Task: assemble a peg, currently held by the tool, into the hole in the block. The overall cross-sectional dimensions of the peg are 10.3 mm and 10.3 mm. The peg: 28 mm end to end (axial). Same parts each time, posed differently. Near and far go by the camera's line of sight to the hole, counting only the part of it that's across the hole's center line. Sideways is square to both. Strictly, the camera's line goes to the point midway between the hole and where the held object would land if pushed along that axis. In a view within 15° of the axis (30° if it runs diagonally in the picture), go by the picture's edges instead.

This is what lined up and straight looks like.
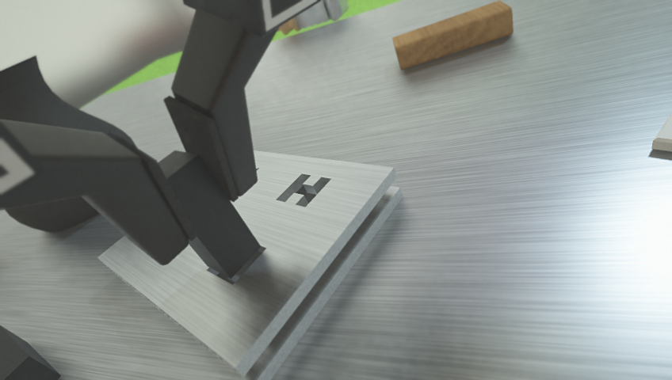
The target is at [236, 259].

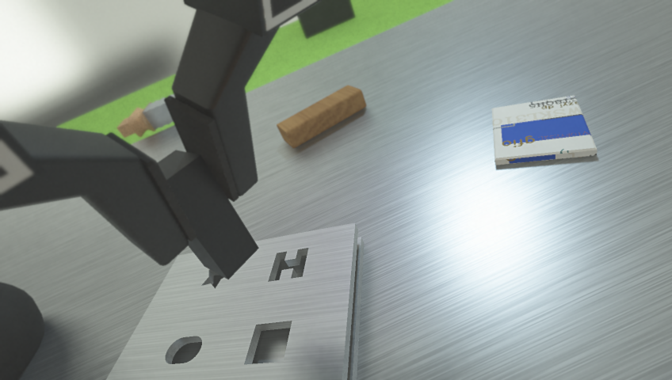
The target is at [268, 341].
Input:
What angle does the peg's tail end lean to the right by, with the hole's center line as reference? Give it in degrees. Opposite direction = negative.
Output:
2
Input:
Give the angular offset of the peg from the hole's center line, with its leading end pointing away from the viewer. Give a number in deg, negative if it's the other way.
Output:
1
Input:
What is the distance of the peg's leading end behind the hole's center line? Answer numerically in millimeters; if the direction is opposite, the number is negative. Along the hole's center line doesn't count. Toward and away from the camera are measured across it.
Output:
4
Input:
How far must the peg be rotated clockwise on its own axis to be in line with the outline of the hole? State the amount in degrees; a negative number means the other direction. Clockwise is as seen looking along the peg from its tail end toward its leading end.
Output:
-31
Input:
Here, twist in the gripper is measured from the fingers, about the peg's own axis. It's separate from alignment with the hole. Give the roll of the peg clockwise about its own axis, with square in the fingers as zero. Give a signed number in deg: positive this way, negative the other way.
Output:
0
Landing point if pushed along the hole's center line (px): [278, 318]
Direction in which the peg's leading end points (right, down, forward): [0.30, 0.76, 0.57]
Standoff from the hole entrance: 27 mm

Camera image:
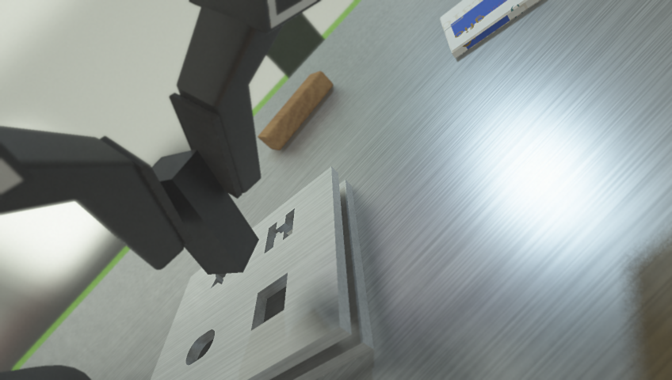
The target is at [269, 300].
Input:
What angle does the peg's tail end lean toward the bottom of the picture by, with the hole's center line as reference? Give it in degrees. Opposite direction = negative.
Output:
-14
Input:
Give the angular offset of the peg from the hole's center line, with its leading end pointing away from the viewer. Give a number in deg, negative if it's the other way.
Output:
17
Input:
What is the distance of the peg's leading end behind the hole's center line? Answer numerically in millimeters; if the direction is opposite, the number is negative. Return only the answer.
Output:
3
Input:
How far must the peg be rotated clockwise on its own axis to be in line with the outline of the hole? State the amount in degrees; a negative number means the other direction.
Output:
-15
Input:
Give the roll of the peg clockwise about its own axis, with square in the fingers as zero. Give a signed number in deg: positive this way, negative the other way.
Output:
-25
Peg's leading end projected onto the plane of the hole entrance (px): [275, 283]
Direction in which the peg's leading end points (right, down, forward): [0.33, 0.76, 0.56]
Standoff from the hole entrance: 14 mm

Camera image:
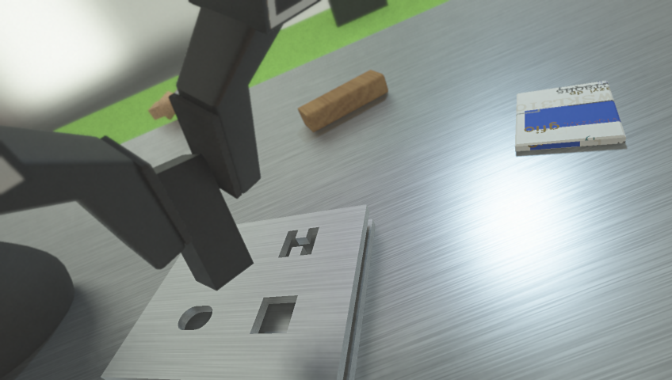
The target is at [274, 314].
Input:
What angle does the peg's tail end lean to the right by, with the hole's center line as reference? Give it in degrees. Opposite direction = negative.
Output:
11
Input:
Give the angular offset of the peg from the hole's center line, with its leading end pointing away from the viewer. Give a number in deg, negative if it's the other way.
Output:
-10
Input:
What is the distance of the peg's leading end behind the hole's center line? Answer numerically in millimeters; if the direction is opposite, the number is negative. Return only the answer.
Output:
-3
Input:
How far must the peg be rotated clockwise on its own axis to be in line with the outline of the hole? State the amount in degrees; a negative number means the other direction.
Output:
-26
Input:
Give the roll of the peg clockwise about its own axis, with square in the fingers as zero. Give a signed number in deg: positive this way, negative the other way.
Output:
-1
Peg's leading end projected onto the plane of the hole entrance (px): [271, 327]
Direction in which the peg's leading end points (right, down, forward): [0.30, 0.89, 0.34]
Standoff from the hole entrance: 24 mm

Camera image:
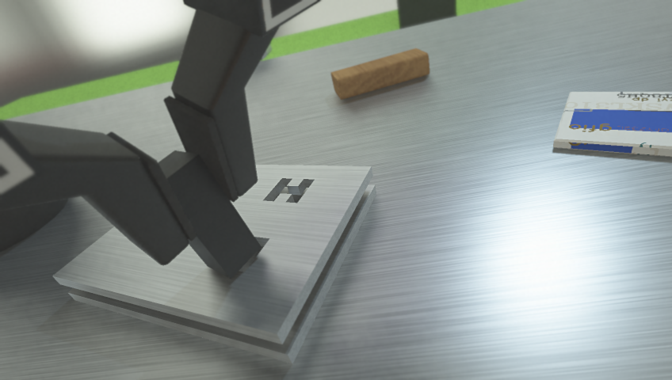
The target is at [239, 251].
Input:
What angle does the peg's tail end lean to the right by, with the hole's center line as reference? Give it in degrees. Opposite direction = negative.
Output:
-8
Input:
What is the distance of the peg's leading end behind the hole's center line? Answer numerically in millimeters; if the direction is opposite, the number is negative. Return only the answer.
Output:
-2
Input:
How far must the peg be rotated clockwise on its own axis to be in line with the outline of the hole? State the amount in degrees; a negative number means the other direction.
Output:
-15
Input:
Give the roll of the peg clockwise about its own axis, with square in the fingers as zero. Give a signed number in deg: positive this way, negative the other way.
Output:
0
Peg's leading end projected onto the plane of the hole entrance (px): [235, 259]
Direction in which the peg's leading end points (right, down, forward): [0.33, 0.76, 0.56]
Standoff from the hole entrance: 1 mm

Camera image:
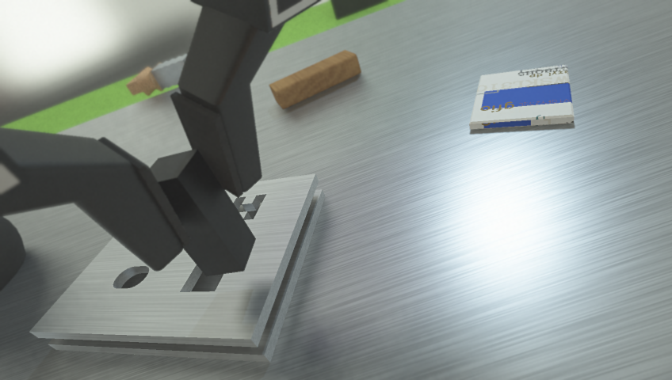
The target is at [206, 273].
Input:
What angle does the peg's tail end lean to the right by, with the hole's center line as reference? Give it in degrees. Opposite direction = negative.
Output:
0
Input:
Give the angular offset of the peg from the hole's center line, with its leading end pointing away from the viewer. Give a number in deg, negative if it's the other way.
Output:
0
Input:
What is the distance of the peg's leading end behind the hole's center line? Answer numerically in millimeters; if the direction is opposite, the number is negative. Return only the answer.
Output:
-12
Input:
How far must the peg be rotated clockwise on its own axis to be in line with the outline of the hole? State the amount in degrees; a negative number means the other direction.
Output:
6
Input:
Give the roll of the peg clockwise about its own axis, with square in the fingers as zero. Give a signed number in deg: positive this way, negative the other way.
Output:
-31
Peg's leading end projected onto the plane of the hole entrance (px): [247, 278]
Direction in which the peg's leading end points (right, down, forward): [0.30, 0.76, 0.58]
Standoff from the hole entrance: 9 mm
